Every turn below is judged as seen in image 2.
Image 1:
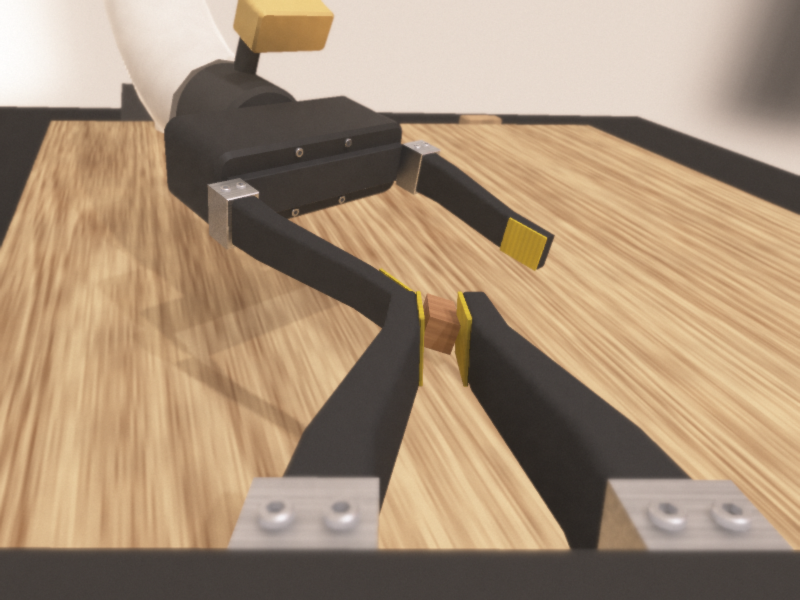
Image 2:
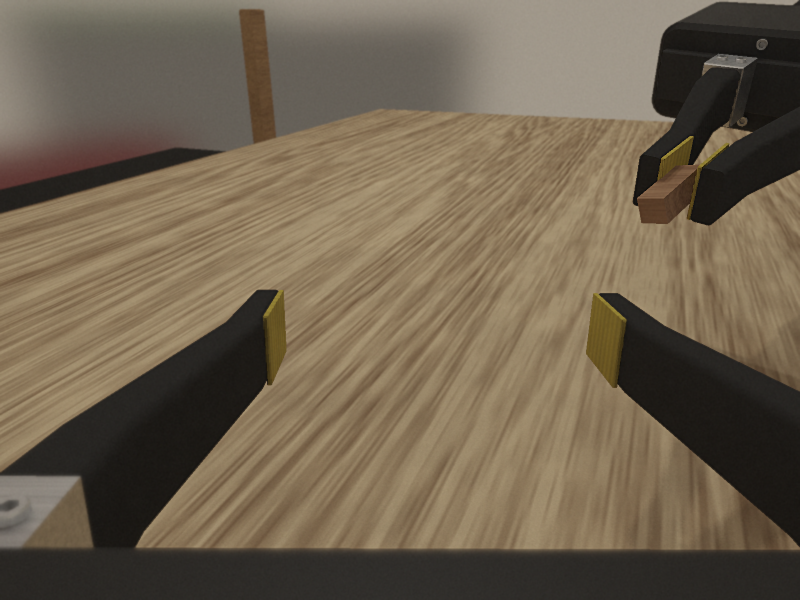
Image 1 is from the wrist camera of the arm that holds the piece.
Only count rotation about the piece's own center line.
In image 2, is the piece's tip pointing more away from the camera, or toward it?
toward
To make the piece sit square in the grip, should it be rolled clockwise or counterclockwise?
clockwise
